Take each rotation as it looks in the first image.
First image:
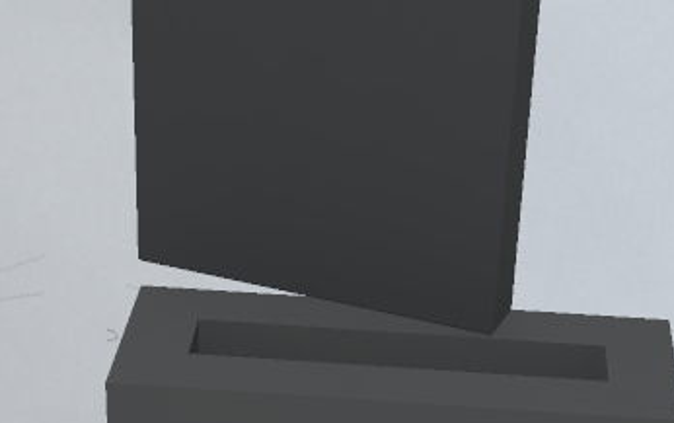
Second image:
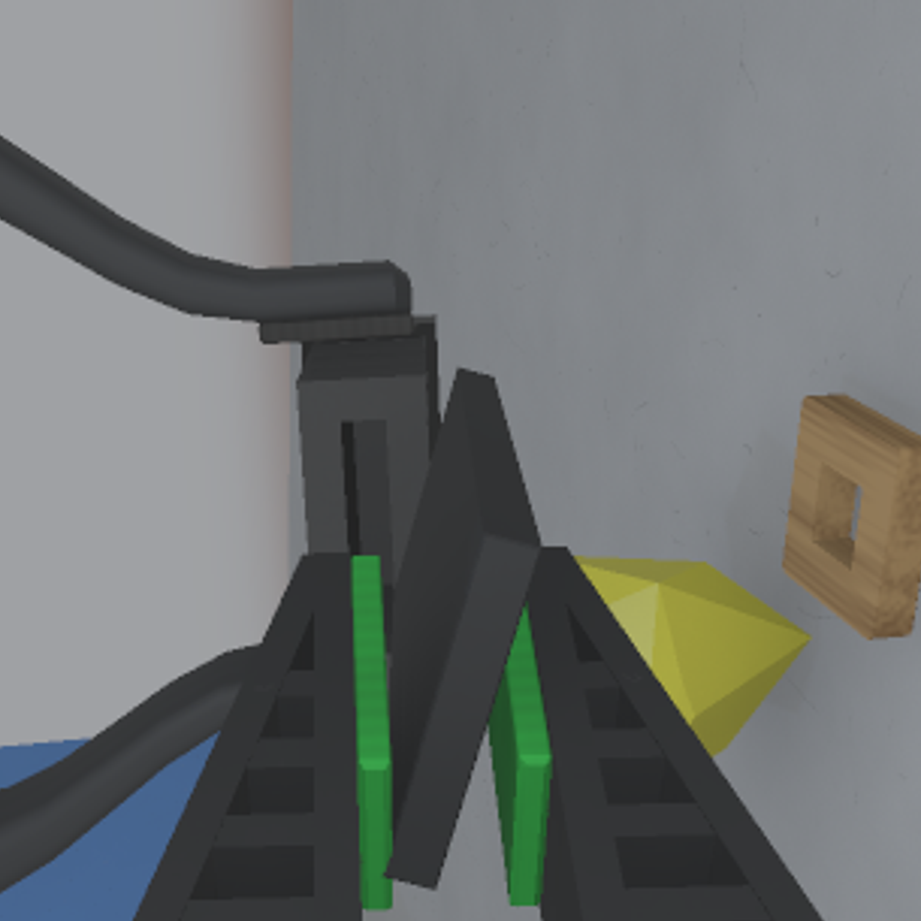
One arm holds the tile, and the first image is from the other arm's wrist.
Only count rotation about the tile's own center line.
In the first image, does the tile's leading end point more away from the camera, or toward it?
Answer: Away
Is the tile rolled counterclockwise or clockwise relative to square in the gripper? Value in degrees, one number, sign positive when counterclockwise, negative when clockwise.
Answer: -16
